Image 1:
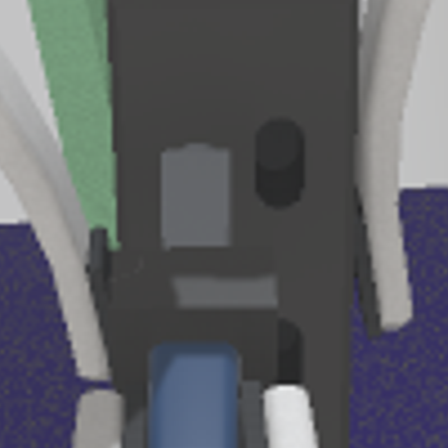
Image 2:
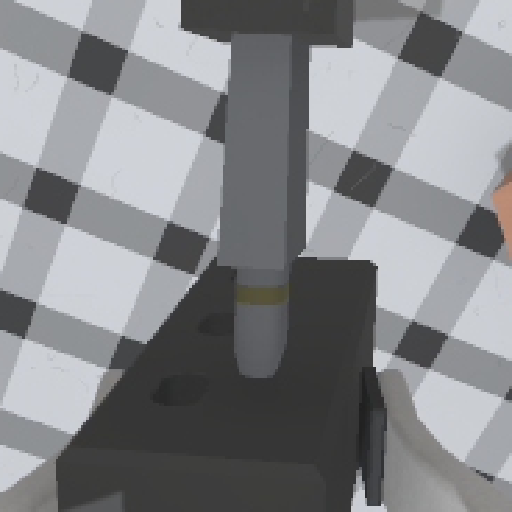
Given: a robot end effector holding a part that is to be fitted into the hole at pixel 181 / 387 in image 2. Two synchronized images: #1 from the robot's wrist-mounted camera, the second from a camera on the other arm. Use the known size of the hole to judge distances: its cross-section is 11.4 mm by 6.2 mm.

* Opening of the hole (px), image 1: (279, 164)
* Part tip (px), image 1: (198, 171)
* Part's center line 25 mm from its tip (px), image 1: (197, 278)
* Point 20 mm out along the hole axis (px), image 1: (287, 225)
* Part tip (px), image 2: (259, 369)
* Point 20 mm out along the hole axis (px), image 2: (177, 230)
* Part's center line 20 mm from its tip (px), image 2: (266, 204)
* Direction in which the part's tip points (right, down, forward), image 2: [-0.04, 0.96, 0.29]
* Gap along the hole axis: 3.3 mm
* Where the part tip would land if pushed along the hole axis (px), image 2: (259, 394)
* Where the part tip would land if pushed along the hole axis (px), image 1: (198, 162)

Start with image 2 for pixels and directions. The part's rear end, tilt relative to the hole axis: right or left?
Right

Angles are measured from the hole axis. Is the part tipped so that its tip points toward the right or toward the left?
Its tip points toward the left.

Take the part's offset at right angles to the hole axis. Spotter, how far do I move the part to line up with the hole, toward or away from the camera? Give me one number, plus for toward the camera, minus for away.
-2.5 mm

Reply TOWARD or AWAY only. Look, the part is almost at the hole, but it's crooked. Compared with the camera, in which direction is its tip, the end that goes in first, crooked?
TOWARD

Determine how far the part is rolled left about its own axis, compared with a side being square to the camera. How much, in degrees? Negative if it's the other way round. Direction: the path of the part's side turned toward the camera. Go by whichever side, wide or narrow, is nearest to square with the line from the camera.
9

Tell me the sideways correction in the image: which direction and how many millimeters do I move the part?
Left, 9.8 mm

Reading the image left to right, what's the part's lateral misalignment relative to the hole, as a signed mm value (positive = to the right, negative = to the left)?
+9.8 mm

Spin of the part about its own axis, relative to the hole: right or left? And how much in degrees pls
0 degrees

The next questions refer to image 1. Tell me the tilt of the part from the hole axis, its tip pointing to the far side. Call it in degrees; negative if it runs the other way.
-8

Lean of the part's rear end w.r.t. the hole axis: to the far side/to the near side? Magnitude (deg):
Far side, 8 degrees
